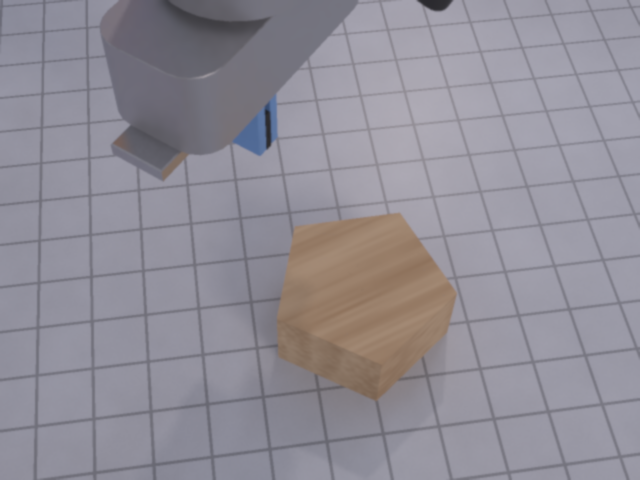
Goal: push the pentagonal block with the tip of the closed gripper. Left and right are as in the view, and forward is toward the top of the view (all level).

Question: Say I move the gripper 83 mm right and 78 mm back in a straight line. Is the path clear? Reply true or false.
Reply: true
